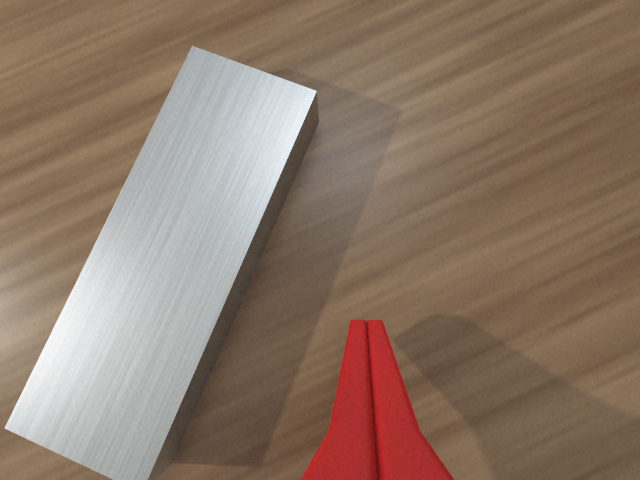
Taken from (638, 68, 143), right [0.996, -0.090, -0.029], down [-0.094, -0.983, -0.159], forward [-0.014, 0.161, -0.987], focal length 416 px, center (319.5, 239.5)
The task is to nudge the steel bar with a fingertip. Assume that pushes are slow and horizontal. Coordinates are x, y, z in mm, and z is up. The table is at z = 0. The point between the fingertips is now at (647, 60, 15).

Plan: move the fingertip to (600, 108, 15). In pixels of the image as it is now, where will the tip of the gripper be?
(204, 191)

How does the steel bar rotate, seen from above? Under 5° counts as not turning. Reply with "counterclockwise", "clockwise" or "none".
counterclockwise

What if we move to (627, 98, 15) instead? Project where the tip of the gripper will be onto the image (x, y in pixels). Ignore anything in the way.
(290, 215)

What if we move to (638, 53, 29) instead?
(340, 366)

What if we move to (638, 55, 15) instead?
(336, 350)
